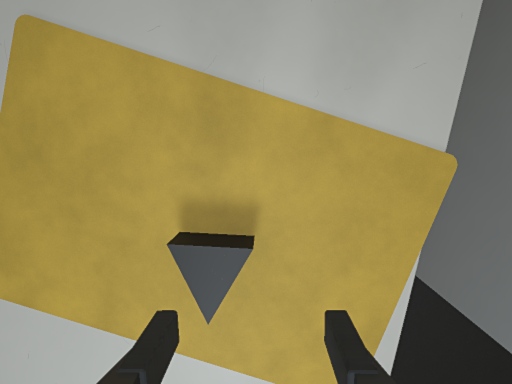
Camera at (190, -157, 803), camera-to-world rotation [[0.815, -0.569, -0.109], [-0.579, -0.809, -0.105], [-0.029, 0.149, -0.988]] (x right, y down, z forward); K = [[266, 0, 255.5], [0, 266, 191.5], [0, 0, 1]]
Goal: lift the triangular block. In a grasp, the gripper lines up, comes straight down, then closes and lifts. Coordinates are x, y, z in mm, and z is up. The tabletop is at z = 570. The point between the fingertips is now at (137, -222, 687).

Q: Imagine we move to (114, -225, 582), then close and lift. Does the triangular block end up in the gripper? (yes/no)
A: no

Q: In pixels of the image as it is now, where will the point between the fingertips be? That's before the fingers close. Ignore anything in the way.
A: (238, 265)

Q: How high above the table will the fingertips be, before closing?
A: 12 mm

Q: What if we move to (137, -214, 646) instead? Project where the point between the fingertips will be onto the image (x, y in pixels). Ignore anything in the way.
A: (247, 275)
